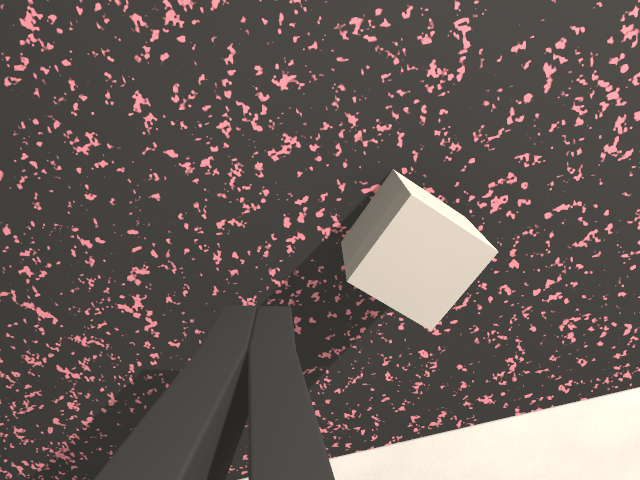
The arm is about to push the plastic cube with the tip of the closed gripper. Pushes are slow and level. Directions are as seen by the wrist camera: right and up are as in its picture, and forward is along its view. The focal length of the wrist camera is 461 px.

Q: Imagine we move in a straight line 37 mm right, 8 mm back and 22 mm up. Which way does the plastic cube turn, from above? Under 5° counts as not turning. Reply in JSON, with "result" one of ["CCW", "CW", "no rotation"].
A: {"result": "CW"}

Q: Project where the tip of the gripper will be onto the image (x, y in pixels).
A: (394, 259)

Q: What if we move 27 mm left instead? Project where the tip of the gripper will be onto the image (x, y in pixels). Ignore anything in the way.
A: (163, 337)

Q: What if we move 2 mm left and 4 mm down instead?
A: (251, 351)

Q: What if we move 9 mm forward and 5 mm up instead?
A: (262, 314)

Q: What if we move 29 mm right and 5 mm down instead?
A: (359, 354)

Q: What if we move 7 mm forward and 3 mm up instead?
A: (261, 321)
